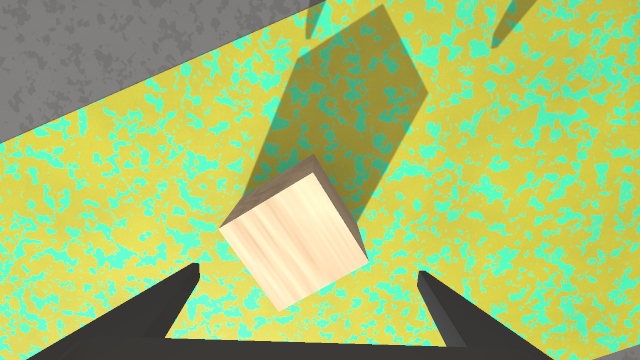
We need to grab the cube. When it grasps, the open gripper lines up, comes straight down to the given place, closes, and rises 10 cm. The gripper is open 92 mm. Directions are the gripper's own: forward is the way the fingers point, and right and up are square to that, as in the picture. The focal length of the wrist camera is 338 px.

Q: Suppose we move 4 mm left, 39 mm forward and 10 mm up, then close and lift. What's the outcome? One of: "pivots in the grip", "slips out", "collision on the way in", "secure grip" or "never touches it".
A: secure grip

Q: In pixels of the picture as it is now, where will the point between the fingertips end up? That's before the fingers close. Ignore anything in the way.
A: (303, 219)

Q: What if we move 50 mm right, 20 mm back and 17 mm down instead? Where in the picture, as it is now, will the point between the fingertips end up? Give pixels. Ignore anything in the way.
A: (438, 345)

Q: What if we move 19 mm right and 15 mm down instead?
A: (352, 307)

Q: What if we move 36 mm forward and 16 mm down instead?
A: (309, 268)

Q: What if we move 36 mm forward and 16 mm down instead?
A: (309, 266)

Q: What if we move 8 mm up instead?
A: (310, 256)

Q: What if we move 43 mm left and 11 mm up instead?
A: (205, 247)

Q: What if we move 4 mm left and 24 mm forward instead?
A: (302, 249)
